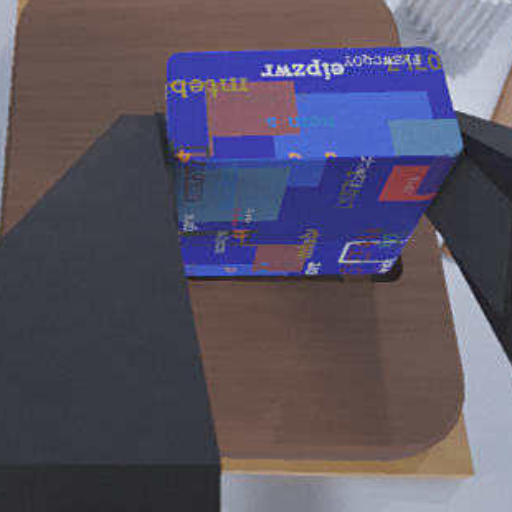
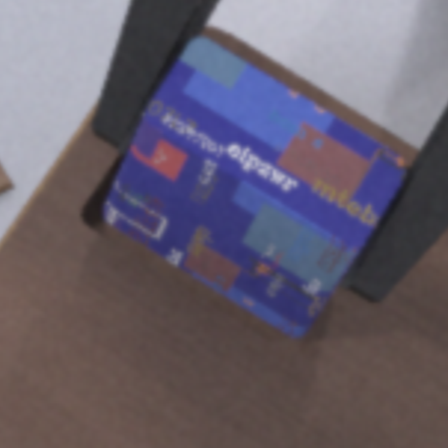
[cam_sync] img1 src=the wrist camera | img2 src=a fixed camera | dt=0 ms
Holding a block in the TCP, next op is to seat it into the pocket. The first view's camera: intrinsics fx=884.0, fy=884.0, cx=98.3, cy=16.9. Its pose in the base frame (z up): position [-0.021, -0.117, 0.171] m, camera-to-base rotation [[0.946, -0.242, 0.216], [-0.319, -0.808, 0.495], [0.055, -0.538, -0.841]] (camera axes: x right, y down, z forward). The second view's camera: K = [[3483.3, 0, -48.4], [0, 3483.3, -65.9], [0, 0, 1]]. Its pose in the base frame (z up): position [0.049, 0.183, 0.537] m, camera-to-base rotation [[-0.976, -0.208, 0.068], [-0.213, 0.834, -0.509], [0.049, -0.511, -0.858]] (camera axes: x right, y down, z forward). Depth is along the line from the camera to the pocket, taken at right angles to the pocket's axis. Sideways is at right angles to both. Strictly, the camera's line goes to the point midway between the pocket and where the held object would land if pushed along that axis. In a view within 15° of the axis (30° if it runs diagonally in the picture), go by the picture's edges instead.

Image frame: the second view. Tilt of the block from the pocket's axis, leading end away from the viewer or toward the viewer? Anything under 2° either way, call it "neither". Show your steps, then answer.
Leading end at (225, 237)
30 mm back along its center line: (259, 173)
If it were straight, that would be at (262, 163)
The difference has a component of 9.8 px toward the viewer
At about 5.65 px/mm, that's 9.8 / 5.65 = 1.7 mm
Its back end leans asin(1.7 / 30) = 3° that way, so its leading end points away from the viewer
So: away

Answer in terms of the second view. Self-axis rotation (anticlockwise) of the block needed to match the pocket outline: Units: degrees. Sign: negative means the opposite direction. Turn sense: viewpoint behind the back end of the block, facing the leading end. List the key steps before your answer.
Across its leading end, its midline runs from (124, 175) to (326, 300)
Matched to the pocket, that would run from (125, 173) to (325, 301)
So it's rolled about 1° anticlockwise
So: -1
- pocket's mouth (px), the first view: (286, 230)
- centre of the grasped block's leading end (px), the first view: (274, 226)
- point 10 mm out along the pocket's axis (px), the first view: (294, 211)
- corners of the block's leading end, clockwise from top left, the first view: (163, 183), (376, 179), (394, 273), (167, 276)
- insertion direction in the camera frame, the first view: [0.04, 0.54, 0.84]
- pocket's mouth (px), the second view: (204, 240)
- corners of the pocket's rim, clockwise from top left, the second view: (131, 135), (333, 262), (279, 348), (74, 218)
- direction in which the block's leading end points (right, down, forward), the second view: [-0.11, 0.42, 0.90]
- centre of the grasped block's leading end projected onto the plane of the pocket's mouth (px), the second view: (220, 246)
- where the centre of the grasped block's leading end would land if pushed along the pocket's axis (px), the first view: (271, 234)

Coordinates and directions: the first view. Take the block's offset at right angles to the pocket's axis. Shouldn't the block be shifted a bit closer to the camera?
No

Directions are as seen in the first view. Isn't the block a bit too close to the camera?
Yes
